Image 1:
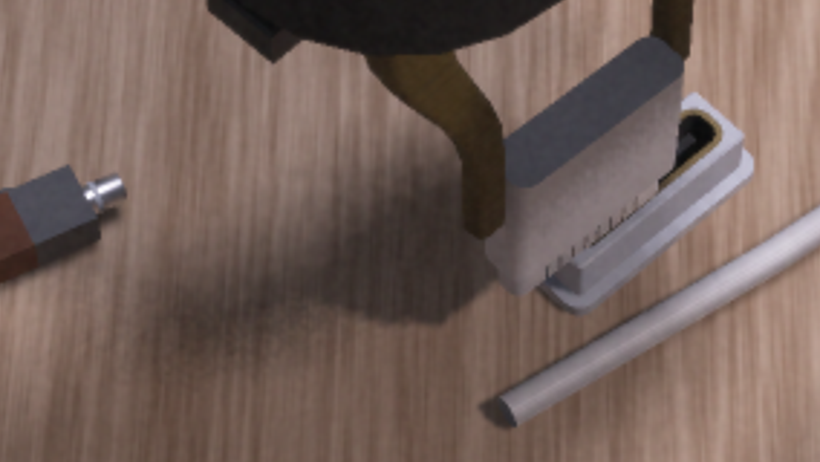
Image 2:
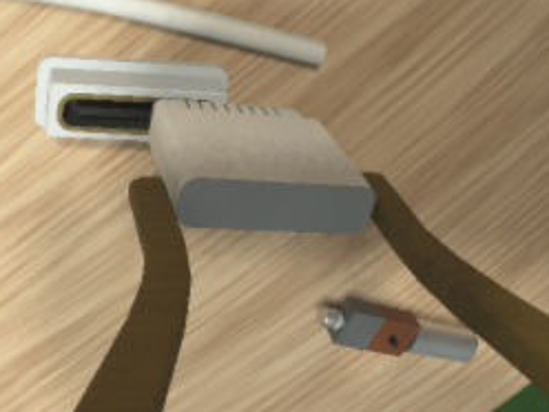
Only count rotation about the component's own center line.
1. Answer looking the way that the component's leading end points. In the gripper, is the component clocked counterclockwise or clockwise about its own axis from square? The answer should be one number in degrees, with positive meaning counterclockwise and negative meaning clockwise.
-4
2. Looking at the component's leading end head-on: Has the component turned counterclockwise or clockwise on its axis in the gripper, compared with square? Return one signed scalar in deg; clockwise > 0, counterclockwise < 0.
-4
